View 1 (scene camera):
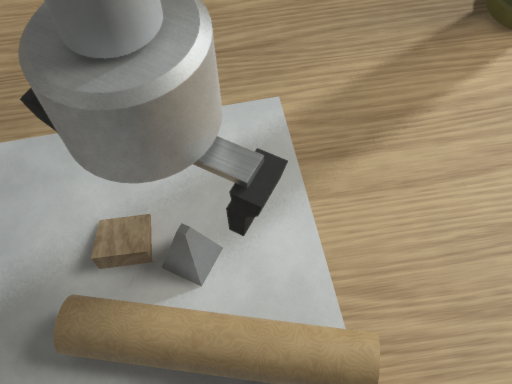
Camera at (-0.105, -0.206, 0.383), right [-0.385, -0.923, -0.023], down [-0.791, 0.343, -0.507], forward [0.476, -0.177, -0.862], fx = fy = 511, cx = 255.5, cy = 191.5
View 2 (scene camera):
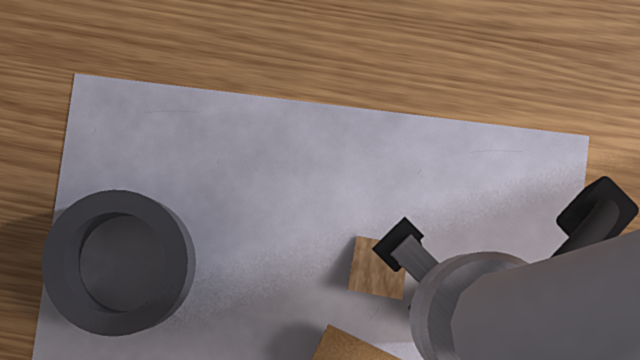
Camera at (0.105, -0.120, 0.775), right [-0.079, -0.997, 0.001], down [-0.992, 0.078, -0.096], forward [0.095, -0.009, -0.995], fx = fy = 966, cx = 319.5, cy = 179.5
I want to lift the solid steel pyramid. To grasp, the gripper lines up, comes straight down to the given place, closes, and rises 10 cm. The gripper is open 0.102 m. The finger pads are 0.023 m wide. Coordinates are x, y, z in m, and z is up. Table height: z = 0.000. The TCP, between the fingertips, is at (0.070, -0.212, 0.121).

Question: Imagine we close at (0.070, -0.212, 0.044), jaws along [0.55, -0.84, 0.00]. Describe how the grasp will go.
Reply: It's held firmly, and lifts cleanly.
